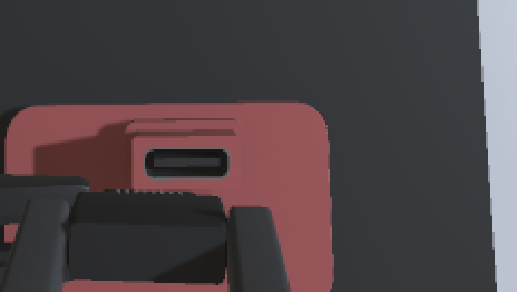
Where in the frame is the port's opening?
(186, 163)
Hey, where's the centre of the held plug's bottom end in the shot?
(148, 207)
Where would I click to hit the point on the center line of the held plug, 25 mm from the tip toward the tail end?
(147, 247)
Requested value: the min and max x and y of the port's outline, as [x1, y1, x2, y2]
[145, 148, 228, 177]
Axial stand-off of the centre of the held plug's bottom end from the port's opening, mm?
Hard to tell when looking along the axis: about 22 to 44 mm. A look from the side would settle it.
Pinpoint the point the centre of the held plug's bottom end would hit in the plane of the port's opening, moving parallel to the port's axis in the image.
(150, 165)
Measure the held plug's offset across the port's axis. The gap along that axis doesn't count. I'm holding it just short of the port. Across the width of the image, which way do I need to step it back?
To the right.
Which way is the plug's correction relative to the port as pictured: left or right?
Right
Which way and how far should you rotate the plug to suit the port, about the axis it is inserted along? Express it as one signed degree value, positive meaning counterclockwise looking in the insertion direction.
+3°
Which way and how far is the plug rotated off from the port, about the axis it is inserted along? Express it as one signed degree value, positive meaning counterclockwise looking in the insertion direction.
-3°
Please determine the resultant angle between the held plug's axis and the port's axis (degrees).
0 deg
